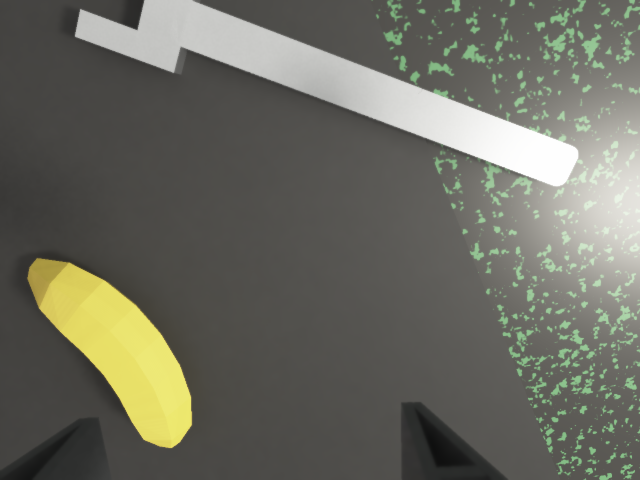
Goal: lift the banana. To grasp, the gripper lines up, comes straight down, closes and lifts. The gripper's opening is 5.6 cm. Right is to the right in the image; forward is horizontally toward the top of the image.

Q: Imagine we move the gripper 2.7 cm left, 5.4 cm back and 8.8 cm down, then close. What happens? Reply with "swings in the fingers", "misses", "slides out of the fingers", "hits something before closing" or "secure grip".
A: hits something before closing

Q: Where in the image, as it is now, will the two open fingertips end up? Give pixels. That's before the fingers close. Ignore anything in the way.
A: (152, 410) and (290, 404)

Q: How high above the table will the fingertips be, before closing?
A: 1.8 cm
